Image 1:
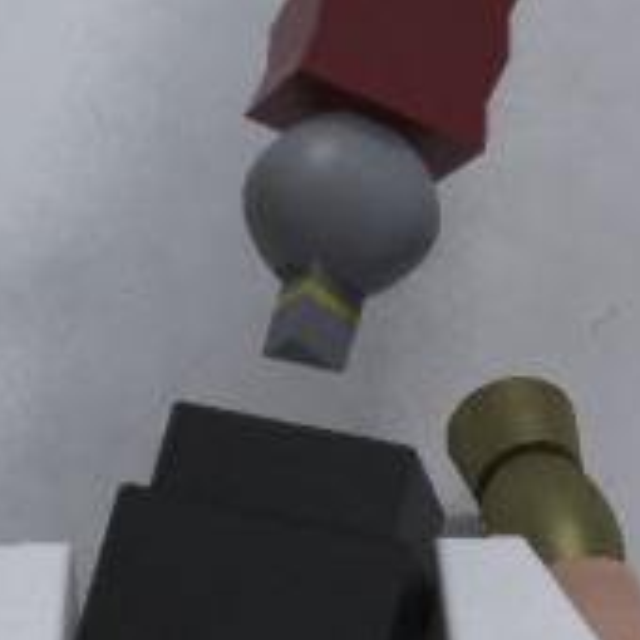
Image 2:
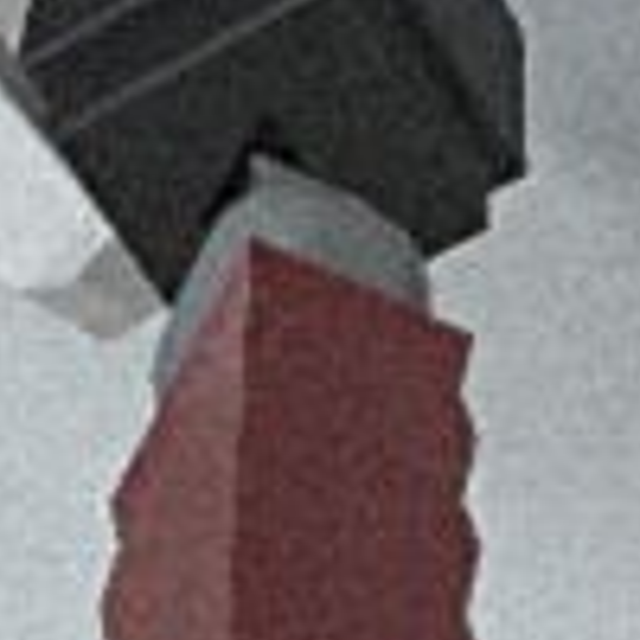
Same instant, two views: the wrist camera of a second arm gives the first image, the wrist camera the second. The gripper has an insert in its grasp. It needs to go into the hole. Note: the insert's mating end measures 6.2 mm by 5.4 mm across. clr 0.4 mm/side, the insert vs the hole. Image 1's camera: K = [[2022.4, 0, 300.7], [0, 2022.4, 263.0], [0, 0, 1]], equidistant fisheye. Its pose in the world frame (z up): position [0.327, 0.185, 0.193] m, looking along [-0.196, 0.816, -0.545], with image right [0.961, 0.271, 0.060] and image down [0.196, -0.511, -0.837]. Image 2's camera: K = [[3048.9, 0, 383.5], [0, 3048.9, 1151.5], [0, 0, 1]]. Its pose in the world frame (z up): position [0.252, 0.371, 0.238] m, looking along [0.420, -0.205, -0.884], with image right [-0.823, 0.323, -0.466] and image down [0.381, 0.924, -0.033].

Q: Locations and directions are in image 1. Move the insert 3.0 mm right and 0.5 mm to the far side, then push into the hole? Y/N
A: No. Twist the insert 33° clockwise, as seen from its rear end. Then make that move, and push it straight in.
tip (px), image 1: (299,356)
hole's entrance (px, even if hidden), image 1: (316,456)
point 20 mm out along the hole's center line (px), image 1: (385,196)
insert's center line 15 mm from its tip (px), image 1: (352,167)
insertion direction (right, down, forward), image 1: [-0.25, 0.91, -0.33]
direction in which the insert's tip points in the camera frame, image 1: [-0.26, 0.90, -0.36]
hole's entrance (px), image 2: (268,186)
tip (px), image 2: (296,207)
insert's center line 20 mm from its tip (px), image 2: (286,447)
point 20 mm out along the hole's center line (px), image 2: (249,404)
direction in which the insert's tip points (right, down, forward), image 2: [0.00, -0.74, 0.67]
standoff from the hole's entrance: 6.5 mm
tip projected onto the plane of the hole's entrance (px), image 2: (301,141)
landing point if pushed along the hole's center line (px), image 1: (275,443)
